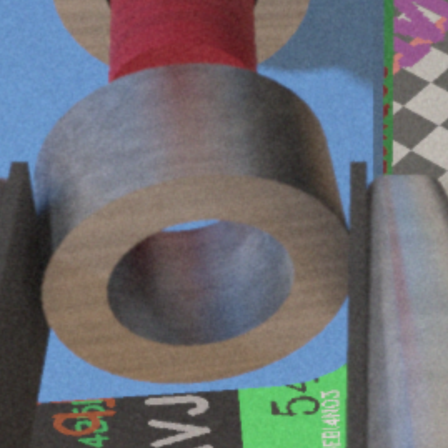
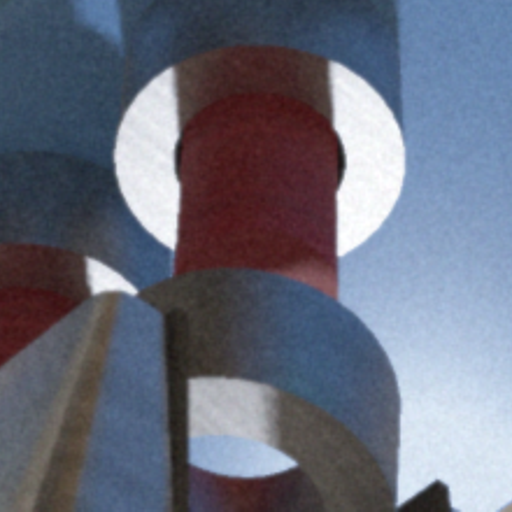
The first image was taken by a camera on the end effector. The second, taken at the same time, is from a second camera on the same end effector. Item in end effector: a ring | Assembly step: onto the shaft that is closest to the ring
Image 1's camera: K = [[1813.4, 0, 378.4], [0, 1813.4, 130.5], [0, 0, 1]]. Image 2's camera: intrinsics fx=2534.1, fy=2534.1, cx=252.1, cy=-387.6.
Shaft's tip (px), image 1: x=183, y=100
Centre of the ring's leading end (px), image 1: x=182, y=169
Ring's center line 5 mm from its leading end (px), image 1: x=193, y=235
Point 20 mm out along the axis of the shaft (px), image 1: x=186, y=363
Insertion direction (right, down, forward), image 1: [-0.09, -0.68, 0.73]
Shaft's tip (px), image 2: x=255, y=293
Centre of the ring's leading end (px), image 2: x=239, y=398
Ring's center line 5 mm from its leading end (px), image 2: x=230, y=466
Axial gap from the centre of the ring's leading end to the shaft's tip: 6.9 mm
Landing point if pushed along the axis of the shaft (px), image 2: x=243, y=304
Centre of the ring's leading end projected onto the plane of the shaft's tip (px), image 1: x=181, y=88
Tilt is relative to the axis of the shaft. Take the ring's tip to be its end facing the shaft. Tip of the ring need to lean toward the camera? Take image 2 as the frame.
Yes
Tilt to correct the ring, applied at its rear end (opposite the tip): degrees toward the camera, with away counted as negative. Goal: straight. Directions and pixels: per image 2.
-5°
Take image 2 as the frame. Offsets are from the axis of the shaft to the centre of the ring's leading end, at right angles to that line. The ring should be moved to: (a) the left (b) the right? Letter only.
b
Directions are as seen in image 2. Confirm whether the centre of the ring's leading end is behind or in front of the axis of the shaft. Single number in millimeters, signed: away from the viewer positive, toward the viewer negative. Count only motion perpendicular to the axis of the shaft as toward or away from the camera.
0.8
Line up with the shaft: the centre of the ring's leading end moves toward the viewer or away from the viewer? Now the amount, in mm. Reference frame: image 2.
0.8 mm toward
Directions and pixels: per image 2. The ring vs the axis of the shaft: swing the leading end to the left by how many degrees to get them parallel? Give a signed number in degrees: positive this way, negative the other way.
3
